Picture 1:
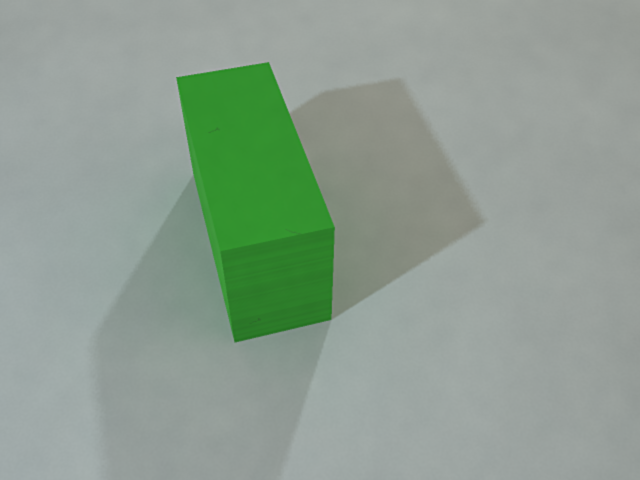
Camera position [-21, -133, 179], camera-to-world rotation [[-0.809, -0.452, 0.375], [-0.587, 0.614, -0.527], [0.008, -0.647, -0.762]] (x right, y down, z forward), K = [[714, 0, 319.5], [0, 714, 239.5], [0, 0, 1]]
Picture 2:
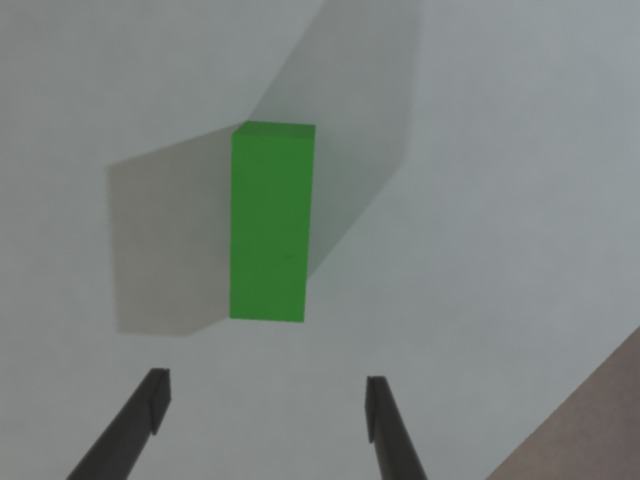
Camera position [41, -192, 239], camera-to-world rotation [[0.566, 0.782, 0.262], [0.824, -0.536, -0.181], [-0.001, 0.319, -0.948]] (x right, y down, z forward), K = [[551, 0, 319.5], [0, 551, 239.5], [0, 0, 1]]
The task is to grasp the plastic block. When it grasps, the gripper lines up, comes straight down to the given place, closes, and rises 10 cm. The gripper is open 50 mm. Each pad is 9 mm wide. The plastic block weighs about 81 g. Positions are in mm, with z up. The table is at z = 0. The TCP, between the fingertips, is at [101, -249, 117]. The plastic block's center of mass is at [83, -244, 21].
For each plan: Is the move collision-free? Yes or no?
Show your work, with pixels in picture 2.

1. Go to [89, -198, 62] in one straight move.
Path of the gripper's tip: [268, 387] to [387, 191]
Height above the table: 117 mm to 62 mm
Nothing is in the way.
Answer: Yes
